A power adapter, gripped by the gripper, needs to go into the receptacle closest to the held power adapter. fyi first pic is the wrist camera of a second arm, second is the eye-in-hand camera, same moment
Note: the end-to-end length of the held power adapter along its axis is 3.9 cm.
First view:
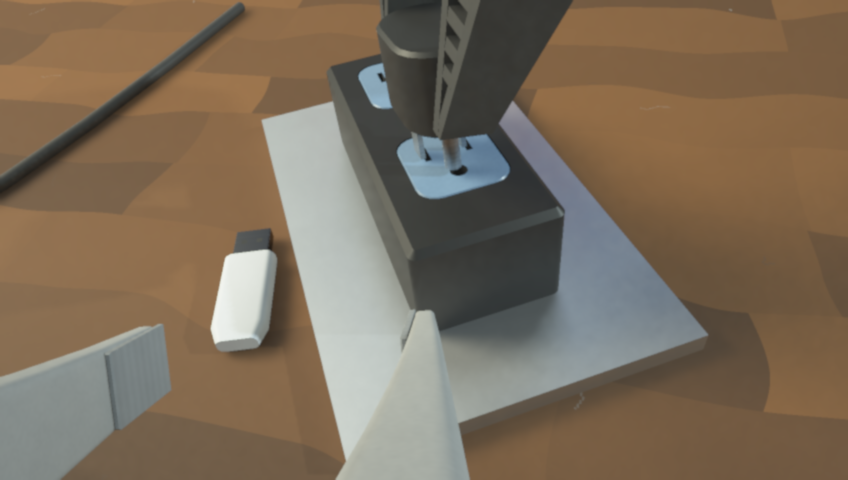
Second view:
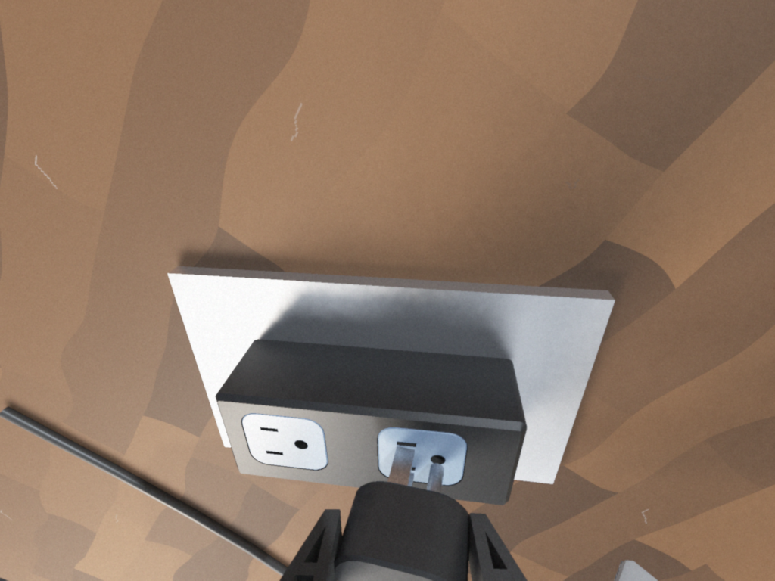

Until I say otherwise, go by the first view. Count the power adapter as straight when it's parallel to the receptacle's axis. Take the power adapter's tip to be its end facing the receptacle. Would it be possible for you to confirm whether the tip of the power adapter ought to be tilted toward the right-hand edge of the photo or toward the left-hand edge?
It ought to be tilted toward the left-hand edge.

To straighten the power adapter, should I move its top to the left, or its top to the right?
Top to the right

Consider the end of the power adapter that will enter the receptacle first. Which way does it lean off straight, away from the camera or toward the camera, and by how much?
Toward the camera, 6°

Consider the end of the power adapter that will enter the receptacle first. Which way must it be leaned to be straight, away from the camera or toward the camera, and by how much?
Away from the camera, 6°

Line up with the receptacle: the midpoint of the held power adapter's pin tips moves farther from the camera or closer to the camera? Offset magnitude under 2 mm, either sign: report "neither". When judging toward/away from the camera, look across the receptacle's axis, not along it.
neither
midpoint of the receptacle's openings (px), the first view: (451, 158)
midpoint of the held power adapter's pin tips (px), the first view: (446, 157)
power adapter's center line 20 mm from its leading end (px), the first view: (438, 93)
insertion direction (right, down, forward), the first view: [0.10, 0.71, 0.69]
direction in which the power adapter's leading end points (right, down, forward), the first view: [0.14, 0.77, 0.62]
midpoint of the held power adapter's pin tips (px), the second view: (420, 463)
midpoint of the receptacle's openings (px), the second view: (420, 458)
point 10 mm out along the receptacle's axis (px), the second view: (419, 484)
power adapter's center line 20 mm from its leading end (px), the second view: (409, 520)
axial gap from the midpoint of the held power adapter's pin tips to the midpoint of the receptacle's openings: 1 mm
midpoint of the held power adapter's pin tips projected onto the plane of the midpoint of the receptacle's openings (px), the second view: (420, 460)
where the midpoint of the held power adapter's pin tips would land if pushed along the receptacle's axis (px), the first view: (446, 159)

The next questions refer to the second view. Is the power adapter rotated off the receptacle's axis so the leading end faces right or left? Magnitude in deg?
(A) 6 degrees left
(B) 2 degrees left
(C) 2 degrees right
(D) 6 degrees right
D

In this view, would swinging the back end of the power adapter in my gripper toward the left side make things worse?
Yes
